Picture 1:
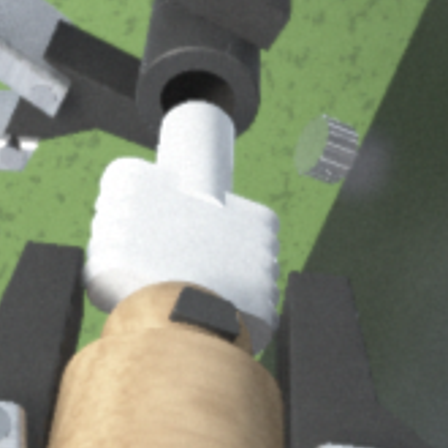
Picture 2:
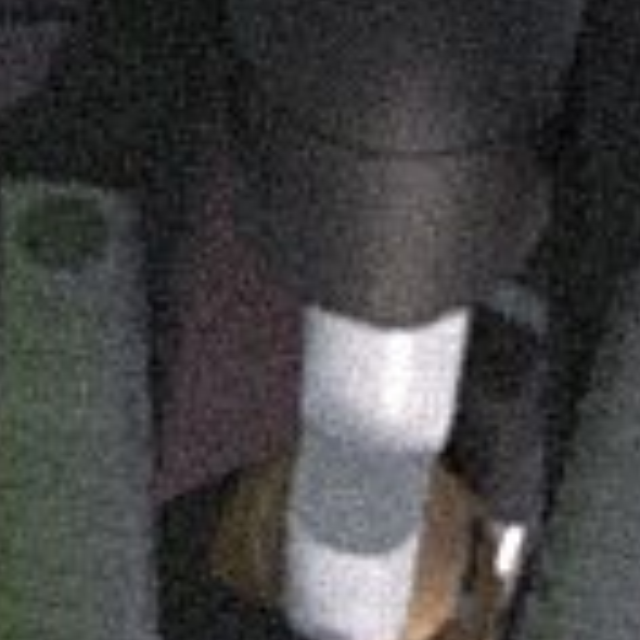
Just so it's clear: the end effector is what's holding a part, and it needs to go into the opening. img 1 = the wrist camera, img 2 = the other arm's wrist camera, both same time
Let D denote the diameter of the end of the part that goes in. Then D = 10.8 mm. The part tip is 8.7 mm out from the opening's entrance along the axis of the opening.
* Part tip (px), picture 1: [198, 130]
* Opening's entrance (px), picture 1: [197, 100]
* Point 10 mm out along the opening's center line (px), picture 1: [193, 140]
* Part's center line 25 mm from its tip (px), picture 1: [186, 248]
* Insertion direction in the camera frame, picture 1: [0.14, -0.62, 0.78]
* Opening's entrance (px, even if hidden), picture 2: [382, 187]
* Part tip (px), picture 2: [392, 260]
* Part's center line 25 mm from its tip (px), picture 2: [372, 436]
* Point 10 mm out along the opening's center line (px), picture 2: [374, 270]
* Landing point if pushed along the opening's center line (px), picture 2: [401, 187]
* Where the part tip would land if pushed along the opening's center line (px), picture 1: [201, 96]
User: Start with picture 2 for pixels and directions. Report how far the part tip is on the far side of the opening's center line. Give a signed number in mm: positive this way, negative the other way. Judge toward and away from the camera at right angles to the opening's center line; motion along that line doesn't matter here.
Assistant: 0.2
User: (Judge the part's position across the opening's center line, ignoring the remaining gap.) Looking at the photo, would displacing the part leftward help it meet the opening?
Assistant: Yes
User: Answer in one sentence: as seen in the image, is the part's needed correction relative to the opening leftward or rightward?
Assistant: Its needed correction is leftward.
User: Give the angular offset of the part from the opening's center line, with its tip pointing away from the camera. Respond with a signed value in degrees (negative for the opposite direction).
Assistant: 0.0
